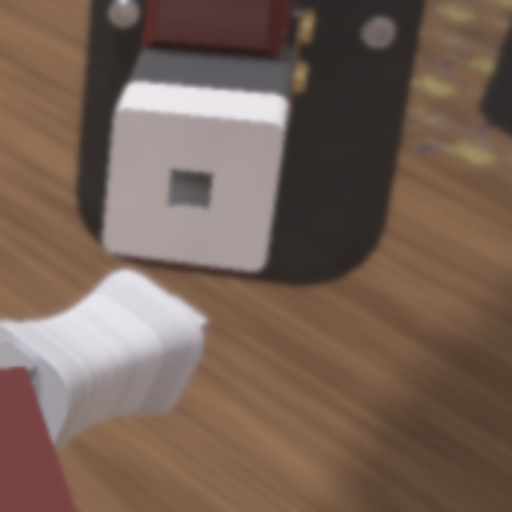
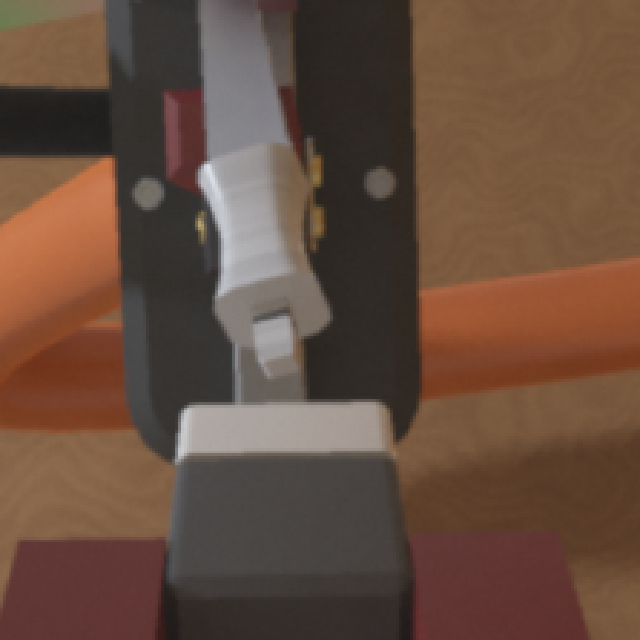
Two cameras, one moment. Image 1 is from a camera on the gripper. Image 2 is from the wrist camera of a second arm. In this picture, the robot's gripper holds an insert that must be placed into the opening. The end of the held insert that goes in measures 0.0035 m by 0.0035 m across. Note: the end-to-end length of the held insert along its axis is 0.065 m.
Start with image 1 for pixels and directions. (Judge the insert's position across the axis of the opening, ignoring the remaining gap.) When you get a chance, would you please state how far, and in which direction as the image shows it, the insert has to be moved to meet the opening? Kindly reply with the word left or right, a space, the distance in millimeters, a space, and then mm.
left 2.6 mm

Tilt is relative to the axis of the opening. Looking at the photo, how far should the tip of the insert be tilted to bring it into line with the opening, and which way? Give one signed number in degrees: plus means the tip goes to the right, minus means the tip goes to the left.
-28.5°

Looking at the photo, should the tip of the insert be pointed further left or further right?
It should be pointed further left.

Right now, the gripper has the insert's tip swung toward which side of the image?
Right

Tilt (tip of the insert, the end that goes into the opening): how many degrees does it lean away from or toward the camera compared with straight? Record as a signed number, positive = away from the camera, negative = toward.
3.2°

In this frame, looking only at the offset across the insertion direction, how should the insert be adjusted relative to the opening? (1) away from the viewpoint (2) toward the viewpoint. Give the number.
1

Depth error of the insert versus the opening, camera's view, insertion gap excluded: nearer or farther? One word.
nearer

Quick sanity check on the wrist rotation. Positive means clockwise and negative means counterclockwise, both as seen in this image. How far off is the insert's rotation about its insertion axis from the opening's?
17.1°
